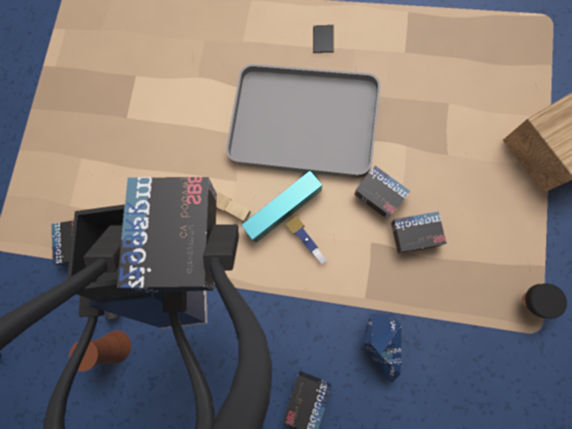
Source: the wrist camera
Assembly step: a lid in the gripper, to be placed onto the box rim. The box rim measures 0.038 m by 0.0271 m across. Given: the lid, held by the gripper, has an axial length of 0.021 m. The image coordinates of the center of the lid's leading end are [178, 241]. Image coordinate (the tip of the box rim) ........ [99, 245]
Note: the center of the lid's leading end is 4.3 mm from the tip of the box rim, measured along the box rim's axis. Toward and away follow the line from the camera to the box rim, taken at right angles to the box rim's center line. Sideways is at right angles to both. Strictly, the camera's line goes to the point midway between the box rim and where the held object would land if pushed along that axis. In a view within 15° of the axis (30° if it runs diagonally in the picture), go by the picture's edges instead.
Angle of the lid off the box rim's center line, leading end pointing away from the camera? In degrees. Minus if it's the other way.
+9

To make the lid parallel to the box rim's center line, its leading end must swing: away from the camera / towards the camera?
Towards

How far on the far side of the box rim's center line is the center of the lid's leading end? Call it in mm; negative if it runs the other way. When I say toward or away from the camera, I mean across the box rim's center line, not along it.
-32

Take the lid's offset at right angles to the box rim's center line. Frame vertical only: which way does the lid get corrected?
Toward the bottom

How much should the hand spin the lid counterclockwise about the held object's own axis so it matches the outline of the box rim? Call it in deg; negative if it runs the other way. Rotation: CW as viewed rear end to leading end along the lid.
+6

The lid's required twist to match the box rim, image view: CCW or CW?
CCW

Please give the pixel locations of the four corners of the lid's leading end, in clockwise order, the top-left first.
[145, 194], [217, 193], [214, 290], [137, 292]

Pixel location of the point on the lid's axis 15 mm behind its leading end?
[169, 233]

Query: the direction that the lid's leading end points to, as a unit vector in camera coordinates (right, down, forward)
[-0.01, 0.26, 0.96]

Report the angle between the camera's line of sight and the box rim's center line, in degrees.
35

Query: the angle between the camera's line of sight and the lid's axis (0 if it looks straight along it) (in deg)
18

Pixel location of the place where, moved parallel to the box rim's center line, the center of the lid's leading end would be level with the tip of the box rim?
[181, 244]

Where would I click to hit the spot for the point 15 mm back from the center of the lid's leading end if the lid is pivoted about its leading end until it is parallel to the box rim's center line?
[165, 229]

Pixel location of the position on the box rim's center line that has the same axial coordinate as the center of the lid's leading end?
[94, 242]
